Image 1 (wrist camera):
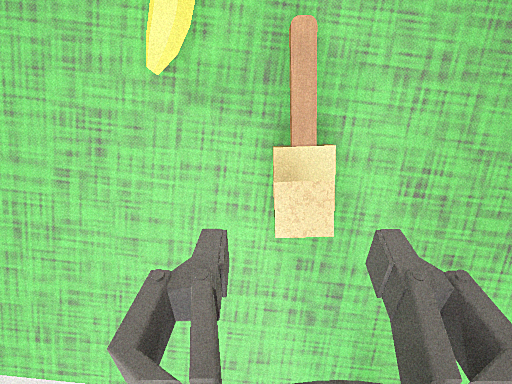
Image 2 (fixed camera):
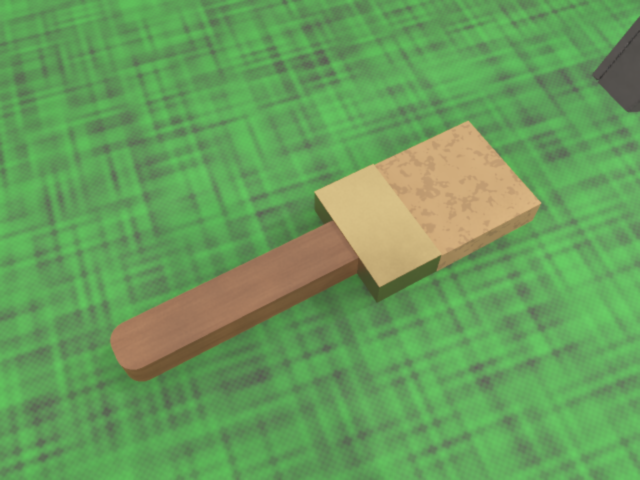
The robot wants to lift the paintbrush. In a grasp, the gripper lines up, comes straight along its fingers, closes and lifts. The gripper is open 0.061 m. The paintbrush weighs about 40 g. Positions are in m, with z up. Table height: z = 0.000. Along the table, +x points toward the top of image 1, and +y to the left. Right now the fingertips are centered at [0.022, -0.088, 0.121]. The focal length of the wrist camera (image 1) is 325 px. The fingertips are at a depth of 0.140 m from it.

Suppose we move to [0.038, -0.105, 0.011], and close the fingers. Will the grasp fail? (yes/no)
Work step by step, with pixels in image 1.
Open fingertips: [262, 169] and [343, 169]
Their height above the table: 0.011 m
Way in: clear.
The fingers overlap it by 0.006 m from their tips.
Width at the pads: 0.045 m
Once gripped, the pads press on it head-on.
Weight: about 40 g
Center of mass: [303, 153]
The pads can hold that.
Answer: no

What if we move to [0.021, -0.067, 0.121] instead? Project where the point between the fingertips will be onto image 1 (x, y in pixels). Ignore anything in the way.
[248, 249]

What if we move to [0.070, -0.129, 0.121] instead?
[404, 135]

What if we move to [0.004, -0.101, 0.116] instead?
[324, 279]

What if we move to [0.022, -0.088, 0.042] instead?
[284, 200]
